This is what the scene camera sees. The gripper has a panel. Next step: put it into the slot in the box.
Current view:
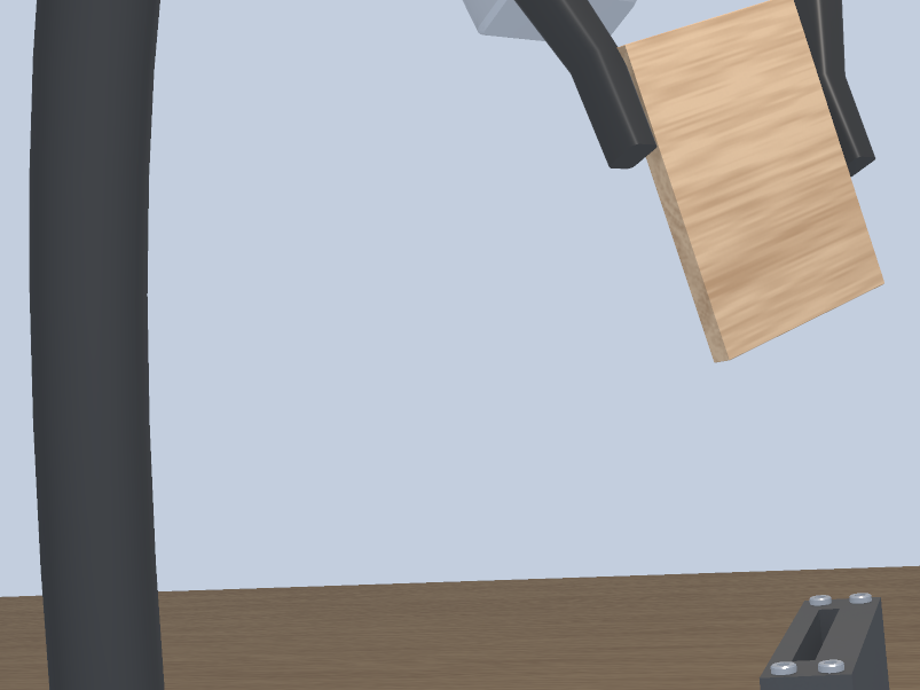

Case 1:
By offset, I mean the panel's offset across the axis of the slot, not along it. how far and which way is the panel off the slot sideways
4.1 mm right
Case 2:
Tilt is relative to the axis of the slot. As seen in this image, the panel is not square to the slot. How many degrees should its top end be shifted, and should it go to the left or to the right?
13 degrees, to the right
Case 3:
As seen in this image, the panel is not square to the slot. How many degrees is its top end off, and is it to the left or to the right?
13 degrees, to the left
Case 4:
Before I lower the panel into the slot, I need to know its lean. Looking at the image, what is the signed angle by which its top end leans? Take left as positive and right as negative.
13°
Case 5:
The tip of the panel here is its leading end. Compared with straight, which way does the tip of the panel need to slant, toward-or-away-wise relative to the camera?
Toward the camera
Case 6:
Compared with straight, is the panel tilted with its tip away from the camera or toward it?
It's tilted with its tip away from the camera.
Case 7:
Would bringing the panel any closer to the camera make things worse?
Yes
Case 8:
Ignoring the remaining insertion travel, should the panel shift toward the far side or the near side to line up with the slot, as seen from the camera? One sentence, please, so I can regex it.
It should shift toward the far side.
